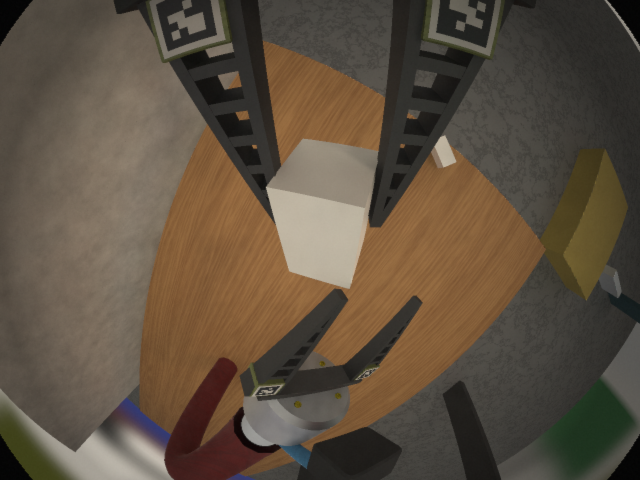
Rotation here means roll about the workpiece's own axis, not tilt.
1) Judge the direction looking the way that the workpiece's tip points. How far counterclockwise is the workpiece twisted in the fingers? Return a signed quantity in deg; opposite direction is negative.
-17
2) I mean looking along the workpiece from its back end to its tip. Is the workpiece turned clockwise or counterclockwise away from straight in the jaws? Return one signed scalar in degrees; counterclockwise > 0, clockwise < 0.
-17
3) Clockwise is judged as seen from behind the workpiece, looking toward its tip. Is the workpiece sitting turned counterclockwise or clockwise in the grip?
Clockwise
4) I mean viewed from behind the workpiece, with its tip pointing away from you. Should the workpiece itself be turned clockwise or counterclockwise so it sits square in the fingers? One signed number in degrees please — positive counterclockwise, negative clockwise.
17
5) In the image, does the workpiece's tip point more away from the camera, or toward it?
Away
